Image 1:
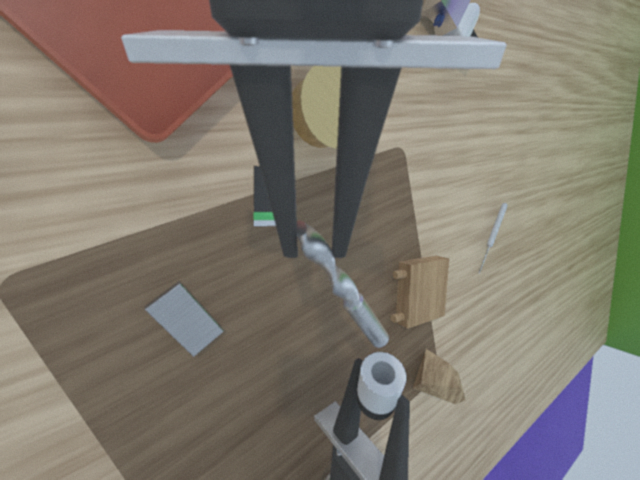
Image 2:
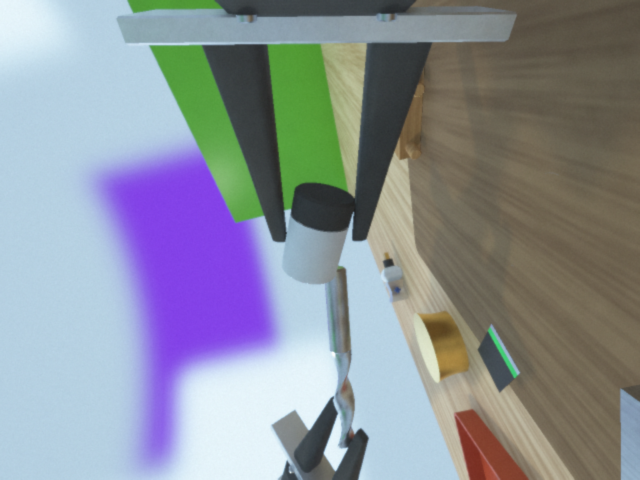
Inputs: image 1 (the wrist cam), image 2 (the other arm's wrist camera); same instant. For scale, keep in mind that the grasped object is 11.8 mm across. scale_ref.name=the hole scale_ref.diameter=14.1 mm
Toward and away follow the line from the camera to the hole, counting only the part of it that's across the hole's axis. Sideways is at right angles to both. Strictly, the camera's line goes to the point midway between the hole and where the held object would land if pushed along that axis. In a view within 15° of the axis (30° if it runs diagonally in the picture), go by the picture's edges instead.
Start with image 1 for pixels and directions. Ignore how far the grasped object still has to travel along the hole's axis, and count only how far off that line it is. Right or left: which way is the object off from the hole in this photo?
It's off to the left.
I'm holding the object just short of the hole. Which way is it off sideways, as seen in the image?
Left.
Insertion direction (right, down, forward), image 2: [0.21, -0.87, -0.45]
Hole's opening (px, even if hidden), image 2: [308, 268]
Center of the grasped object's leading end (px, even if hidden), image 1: [379, 339]
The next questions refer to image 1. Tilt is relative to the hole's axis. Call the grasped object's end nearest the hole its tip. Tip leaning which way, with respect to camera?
Away from the camera.
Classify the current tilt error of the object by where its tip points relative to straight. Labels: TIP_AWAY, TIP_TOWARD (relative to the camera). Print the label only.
TIP_AWAY
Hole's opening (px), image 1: [383, 372]
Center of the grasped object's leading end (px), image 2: [334, 267]
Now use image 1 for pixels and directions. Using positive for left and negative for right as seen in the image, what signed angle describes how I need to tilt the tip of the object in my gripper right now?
24°
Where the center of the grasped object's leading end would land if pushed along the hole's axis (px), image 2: [336, 259]
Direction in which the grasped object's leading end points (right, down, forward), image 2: [-0.07, -0.99, -0.11]
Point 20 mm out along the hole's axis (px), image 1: [388, 355]
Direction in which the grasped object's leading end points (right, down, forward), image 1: [0.45, 0.66, 0.59]
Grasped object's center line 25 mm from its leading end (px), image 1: [365, 318]
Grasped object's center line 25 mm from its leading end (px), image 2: [338, 313]
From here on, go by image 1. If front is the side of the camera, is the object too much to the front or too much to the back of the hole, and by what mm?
Too much to the back, 18 mm.
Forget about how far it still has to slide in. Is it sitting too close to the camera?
No
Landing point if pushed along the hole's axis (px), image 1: [379, 343]
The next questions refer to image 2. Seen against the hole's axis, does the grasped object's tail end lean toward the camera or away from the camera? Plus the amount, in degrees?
Toward, 20°
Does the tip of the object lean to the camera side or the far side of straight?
It leans to the far side, by 20°.
